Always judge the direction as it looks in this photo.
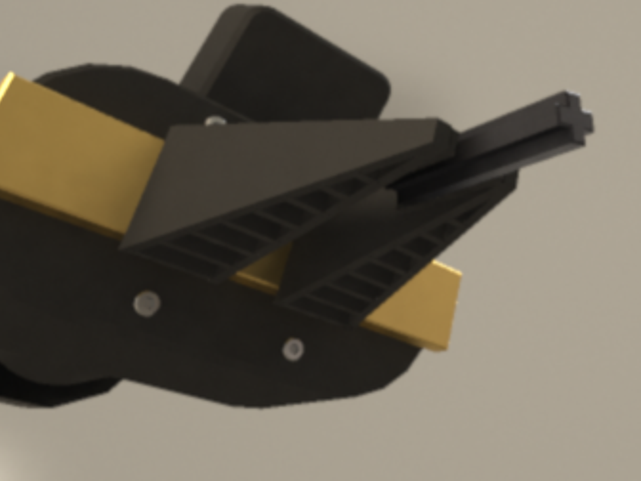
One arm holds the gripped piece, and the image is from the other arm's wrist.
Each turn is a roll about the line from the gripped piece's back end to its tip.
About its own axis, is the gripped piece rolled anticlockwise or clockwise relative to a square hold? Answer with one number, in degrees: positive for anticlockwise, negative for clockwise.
19
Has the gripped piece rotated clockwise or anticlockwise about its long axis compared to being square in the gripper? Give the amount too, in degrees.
anticlockwise, 19°
